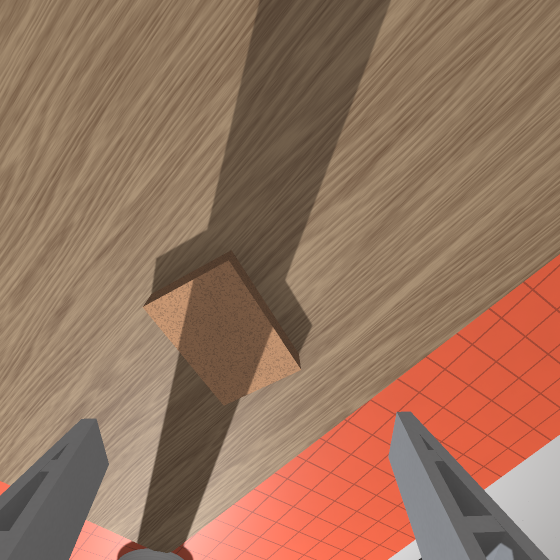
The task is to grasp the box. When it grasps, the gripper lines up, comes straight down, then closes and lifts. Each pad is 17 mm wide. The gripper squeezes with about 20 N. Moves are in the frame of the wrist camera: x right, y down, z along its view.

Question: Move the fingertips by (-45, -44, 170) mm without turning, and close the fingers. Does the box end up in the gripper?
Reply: No

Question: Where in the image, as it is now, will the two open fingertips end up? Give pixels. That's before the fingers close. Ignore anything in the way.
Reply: (156, 278) and (260, 277)

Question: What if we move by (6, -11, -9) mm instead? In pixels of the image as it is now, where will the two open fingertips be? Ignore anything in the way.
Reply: (110, 414) and (428, 407)

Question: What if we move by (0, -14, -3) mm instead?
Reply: (97, 392) and (395, 386)

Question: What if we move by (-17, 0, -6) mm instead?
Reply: (21, 453) and (332, 445)
